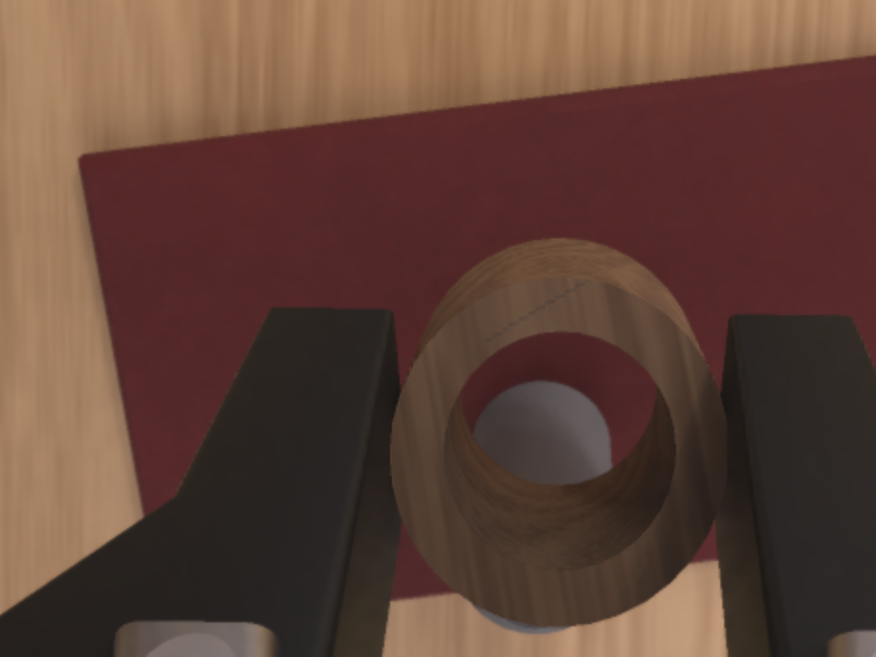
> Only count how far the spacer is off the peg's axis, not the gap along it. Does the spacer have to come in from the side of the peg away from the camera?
No

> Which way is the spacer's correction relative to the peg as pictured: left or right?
Left

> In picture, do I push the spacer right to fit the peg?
No

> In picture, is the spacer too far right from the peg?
Yes

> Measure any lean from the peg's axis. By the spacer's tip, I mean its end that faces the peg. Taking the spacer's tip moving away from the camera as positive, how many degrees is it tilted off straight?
12°

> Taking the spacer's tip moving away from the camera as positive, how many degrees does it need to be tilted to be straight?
-12°

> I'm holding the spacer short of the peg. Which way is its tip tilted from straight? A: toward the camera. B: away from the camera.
B
